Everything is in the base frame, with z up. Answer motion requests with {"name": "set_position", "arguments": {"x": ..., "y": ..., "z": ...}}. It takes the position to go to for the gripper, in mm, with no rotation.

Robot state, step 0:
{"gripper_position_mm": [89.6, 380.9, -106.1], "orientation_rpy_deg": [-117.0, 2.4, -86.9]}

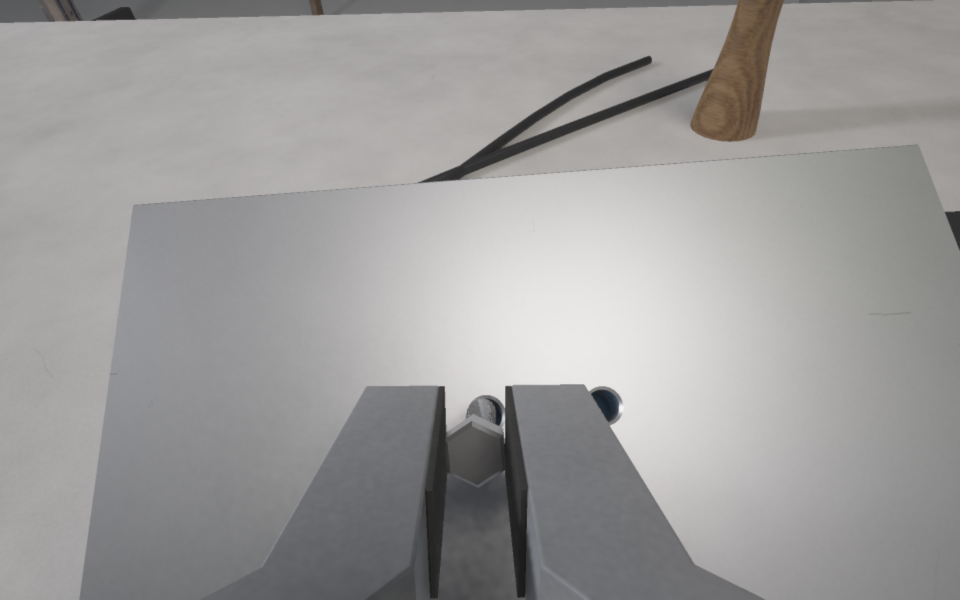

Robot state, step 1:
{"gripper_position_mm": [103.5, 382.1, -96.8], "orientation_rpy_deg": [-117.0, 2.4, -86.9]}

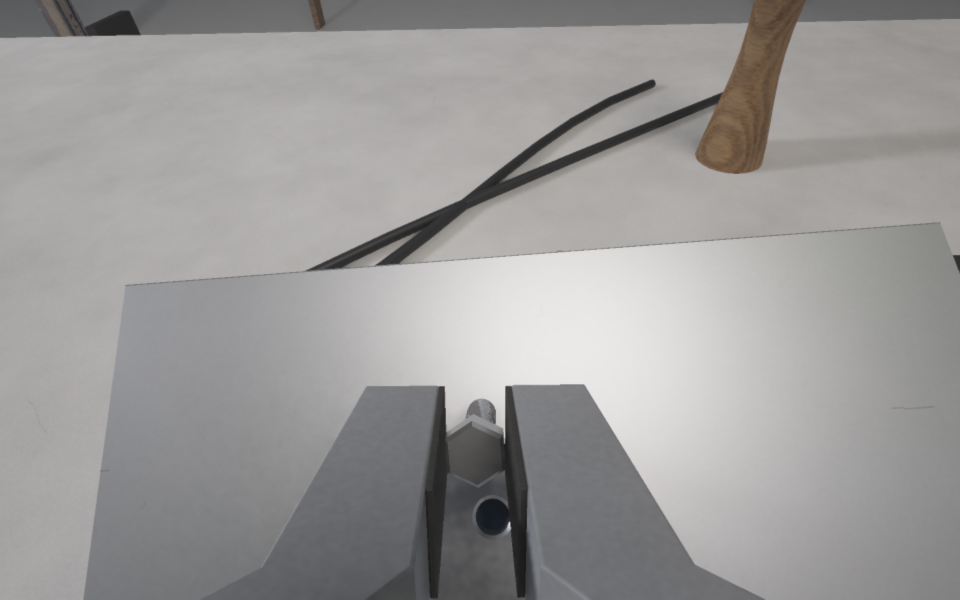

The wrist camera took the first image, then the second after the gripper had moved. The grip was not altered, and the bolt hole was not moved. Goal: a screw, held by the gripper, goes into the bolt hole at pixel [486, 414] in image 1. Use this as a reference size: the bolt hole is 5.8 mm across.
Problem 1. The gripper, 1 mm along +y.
{"name": "set_position", "arguments": {"x": 103.5, "y": 383.1, "z": -96.8}}
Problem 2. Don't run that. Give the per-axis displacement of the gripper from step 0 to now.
[13.9, 1.2, 9.3]
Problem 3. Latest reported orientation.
[-117.0, 2.4, -86.9]
